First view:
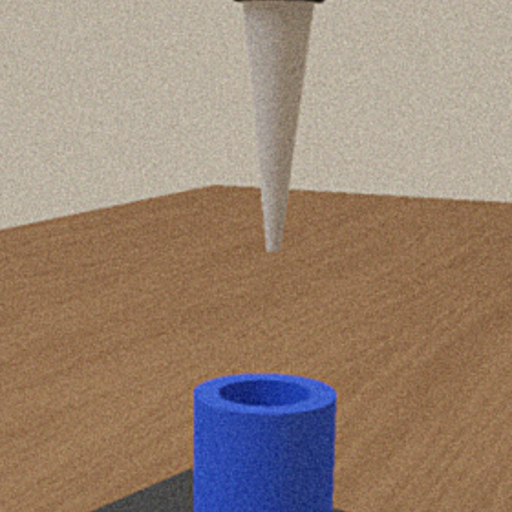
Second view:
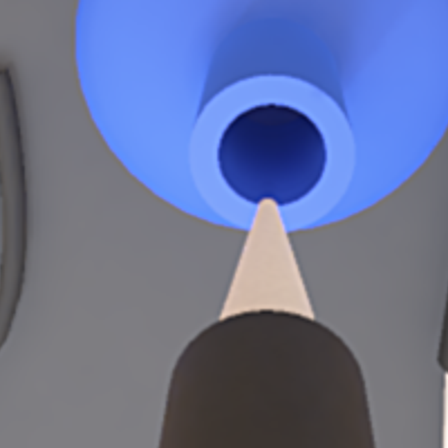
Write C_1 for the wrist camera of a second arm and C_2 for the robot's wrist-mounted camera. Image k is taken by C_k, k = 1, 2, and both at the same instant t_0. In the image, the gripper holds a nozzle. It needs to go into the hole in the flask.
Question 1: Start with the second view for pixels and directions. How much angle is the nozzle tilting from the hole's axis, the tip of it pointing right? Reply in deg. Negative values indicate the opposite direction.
0
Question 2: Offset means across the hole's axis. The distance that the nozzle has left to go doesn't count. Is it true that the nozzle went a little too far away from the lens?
No
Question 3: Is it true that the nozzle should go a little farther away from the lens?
Yes
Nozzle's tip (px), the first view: [273, 250]
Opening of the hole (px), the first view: [265, 392]
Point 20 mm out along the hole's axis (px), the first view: [267, 252]
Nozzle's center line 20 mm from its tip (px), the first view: [276, 101]
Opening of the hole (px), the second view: [272, 155]
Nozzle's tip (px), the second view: [267, 207]
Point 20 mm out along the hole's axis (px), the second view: [271, 222]
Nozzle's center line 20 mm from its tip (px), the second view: [267, 302]
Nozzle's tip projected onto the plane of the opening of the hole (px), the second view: [268, 143]
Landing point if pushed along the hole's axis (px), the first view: [271, 389]
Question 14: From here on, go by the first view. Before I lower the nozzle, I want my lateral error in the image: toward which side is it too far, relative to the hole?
The right.
